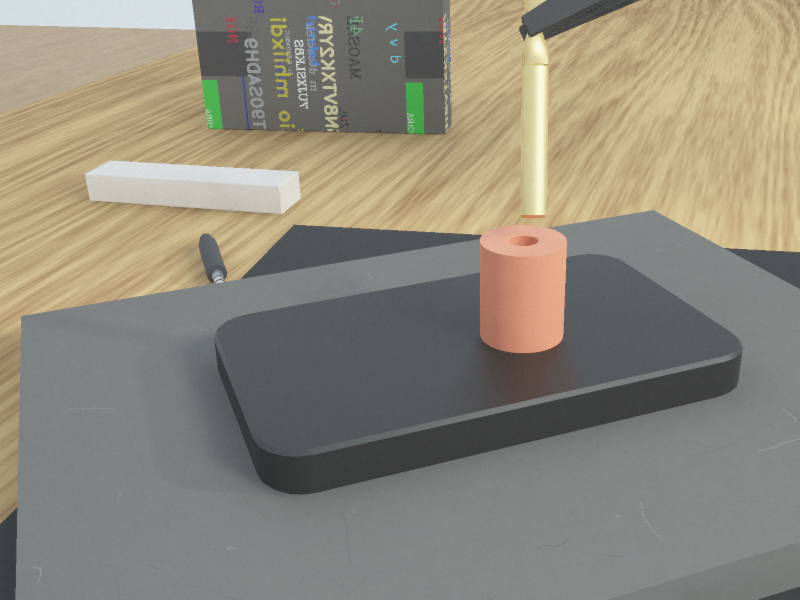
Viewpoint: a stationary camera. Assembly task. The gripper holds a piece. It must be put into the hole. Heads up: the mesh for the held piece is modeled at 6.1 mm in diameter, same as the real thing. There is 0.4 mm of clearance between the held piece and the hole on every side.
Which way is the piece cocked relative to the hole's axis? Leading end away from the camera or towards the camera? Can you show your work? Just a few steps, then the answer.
If it were straight, the piece would be seen about 70° from end-on
It's seen about 91° from end-on
Its tail end leans 91 - 70 = 21° away from the camera, so its leading end points towards the camera
=> Towards
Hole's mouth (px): (523, 240)
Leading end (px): (533, 217)
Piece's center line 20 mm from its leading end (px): (534, 129)
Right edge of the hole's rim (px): (537, 240)
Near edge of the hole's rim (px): (522, 245)
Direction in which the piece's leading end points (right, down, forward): [0.00, 1.00, 0.06]
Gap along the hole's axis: 5.7 mm
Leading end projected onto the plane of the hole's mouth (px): (533, 241)
